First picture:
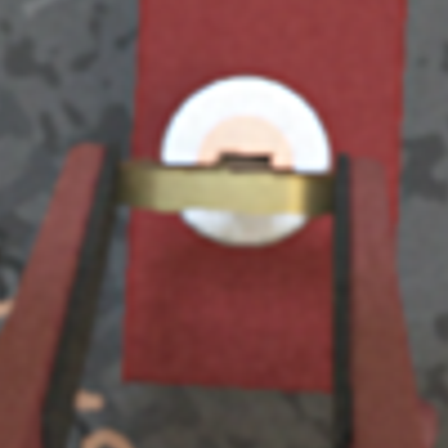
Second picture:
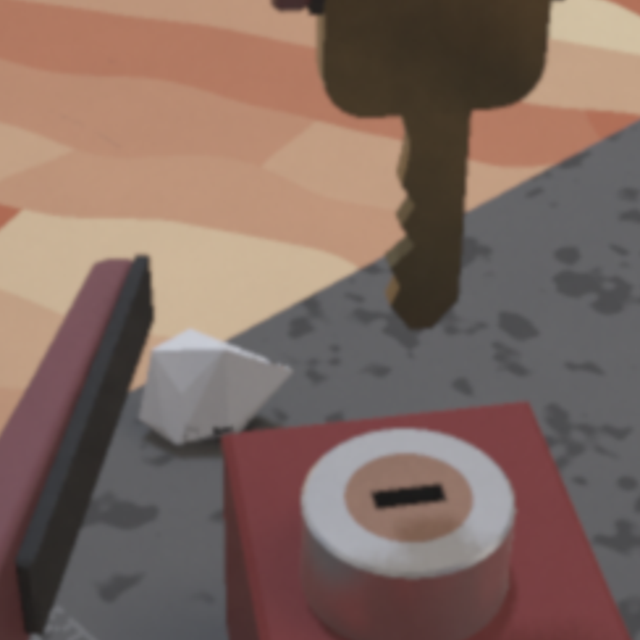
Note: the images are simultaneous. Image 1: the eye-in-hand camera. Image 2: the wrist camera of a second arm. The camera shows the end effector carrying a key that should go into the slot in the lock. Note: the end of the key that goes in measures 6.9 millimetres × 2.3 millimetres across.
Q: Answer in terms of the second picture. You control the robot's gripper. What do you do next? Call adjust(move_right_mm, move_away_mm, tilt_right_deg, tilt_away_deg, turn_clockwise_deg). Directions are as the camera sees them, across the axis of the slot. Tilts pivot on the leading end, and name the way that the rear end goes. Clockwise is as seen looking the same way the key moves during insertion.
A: adjust(0.0, 0.0, 0, 0, 0)
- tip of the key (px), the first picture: (240, 169)
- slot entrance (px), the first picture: (245, 162)
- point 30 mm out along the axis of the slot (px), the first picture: (237, 173)
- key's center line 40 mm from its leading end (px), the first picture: (223, 191)
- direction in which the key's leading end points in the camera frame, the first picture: [0.04, 0.03, 1.00]
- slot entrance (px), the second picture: (408, 496)
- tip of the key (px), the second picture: (418, 322)
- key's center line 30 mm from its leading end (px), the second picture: (433, 32)
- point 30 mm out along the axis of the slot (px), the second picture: (423, 245)
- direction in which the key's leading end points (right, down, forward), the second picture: [-0.05, 0.85, 0.52]
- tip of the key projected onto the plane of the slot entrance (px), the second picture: (408, 496)
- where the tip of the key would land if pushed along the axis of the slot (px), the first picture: (245, 161)
